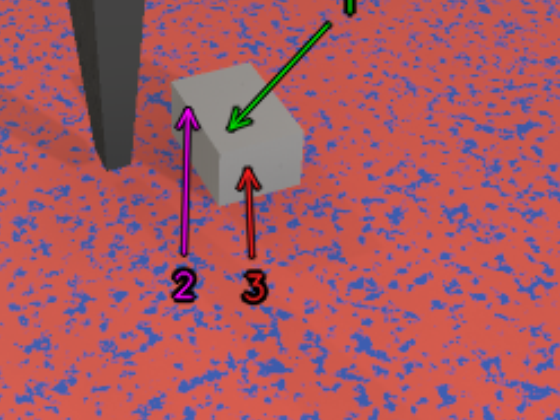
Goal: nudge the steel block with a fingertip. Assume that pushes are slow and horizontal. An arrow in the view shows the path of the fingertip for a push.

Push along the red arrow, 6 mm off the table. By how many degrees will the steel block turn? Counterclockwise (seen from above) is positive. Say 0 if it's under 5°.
0
